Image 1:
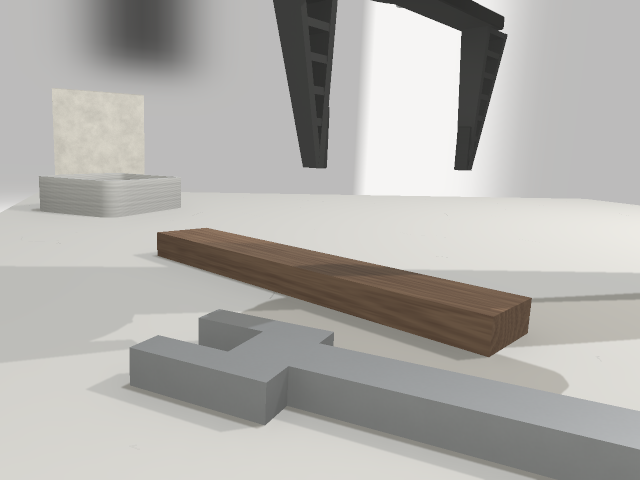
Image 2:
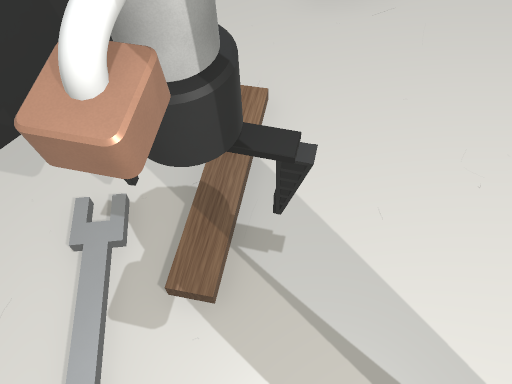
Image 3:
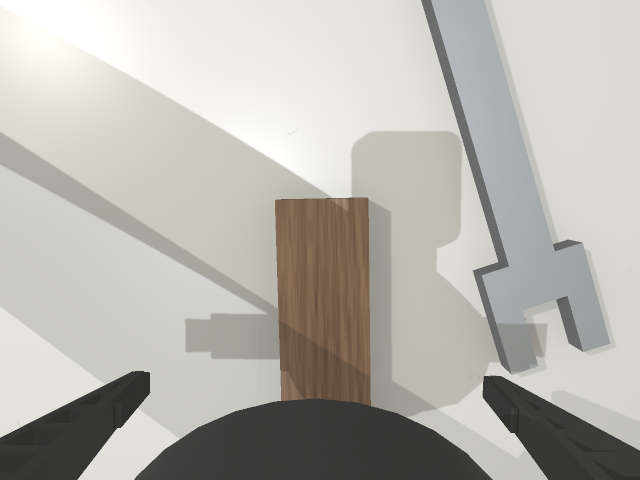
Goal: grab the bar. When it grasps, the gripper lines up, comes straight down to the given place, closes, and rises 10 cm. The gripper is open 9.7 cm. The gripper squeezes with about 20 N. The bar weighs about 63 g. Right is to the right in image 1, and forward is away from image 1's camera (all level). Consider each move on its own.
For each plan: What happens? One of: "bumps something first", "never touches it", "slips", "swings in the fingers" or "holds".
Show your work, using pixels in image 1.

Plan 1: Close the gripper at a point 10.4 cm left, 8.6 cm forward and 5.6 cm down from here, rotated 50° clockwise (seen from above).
Open fingertips: (118, 246) and (278, 256)
Their height above the table: 0.4 cm
Way in: clear.
The fingers overlap it by 1.0 cm from their tips.
They meet a corner or a slope.
That's too steep for friction to hold.
Answer: slips

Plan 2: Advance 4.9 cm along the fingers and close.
Open fingertips: (314, 304) and (450, 269)
Their height above the table: 1.1 cm
Way in: clear.
The fingers overlap it by 0.3 cm from their tips.
Width at the pads: 3.5 cm
Once gripped, the pads press on it head-on.
Weight: about 63 g
Center of mass: (303, 272), 5.0 cm horizontally from the middle of where it's gripped
The pads can hold that.
Answer: holds

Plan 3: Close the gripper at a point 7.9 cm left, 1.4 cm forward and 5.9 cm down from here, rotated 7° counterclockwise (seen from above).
Open fingertips: (118, 314) and (284, 273)
Their height above the table: 0.1 cm
Way in: a finger hits the bar at (289, 249).
Answer: bumps something first
